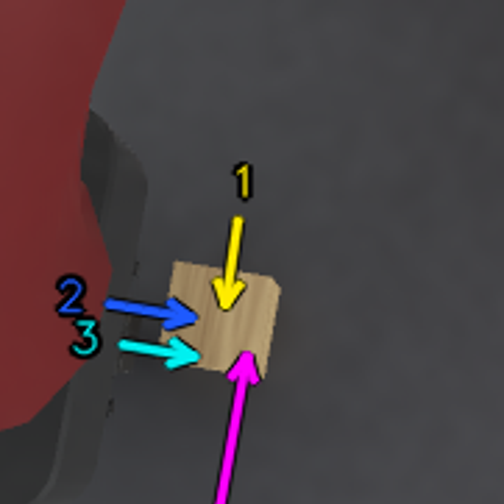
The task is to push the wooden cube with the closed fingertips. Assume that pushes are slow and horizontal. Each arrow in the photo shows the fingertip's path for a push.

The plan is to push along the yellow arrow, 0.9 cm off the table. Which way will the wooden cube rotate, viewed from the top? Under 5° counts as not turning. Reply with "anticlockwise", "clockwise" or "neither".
neither
